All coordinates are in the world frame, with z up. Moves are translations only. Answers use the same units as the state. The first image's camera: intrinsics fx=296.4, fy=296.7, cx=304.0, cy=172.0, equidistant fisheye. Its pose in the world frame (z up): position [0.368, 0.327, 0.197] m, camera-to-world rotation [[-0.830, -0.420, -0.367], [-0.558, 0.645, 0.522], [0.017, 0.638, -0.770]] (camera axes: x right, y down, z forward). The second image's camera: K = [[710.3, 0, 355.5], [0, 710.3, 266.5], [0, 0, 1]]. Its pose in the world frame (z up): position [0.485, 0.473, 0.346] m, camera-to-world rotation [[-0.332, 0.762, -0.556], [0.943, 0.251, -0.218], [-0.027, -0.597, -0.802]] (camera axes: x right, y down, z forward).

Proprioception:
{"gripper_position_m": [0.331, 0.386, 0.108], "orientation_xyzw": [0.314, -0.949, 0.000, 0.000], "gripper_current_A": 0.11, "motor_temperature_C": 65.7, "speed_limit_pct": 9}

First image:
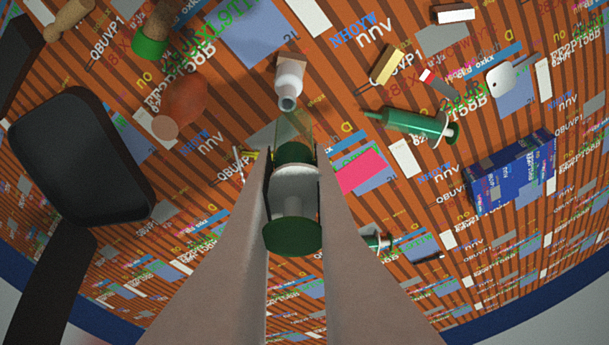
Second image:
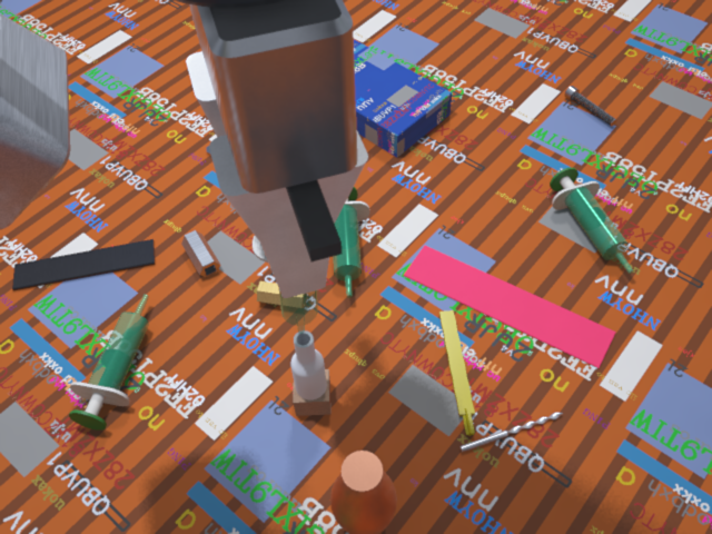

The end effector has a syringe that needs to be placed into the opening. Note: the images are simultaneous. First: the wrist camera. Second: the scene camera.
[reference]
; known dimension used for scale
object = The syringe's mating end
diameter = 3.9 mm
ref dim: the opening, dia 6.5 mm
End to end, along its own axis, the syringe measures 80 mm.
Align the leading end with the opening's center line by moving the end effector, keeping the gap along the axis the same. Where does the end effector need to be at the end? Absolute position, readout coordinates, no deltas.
[0.334, 0.388, 0.108]

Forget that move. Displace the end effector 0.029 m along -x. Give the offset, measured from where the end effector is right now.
[-0.029, 0.000, 0.000]
